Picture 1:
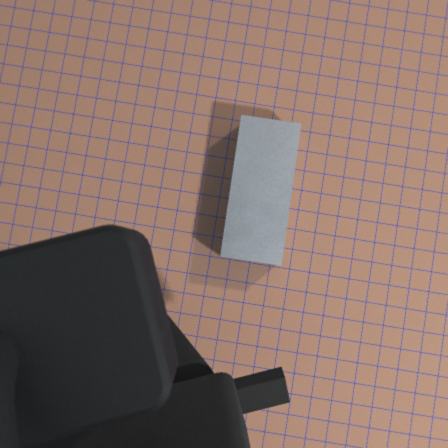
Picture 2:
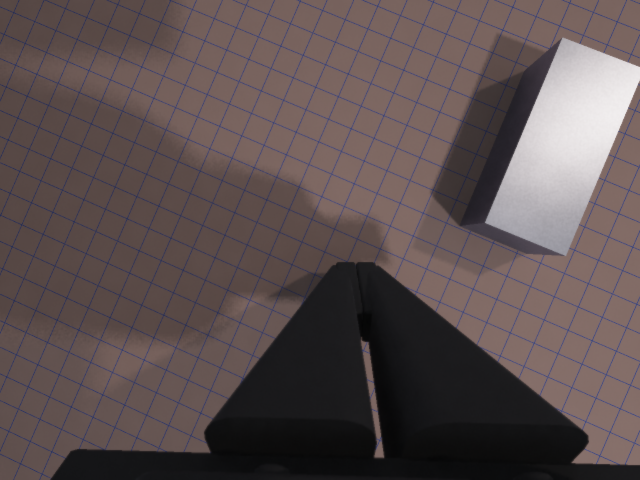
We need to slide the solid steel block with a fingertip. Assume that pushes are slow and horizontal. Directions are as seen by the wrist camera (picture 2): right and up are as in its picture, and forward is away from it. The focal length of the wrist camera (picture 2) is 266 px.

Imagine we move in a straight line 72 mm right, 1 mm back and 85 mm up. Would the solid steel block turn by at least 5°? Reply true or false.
true

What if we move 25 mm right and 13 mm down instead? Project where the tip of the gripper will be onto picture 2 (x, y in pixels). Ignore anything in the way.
(426, 312)

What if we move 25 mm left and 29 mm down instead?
(282, 356)

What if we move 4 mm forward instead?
(353, 273)

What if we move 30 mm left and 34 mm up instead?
(271, 179)
